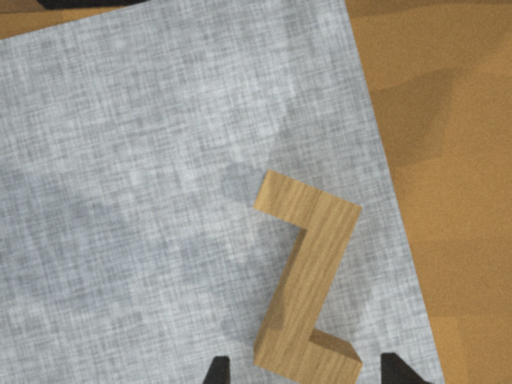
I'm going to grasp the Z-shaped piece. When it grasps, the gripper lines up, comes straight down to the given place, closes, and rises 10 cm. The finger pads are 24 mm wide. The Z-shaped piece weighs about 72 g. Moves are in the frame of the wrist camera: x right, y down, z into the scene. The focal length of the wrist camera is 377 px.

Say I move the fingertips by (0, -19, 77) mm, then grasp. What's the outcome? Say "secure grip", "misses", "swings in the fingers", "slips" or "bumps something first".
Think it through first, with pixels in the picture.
Open fingertips: (238, 289) and (338, 287)
Their height above the table: 8 mm
Way in: clear.
The fingers overlap it by 21 mm from their tips.
Width at the pads: 33 mm
Once gripped, the pads press on it head-on.
Weight: about 72 g
Center of mass: (304, 279), 7 mm horizontally from the middle of where it's gripped
The pads can hold that.
Answer: secure grip

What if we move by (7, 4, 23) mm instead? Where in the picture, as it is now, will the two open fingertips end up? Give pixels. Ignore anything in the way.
(247, 368) and (378, 365)

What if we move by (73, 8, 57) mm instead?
(367, 347) and (478, 344)
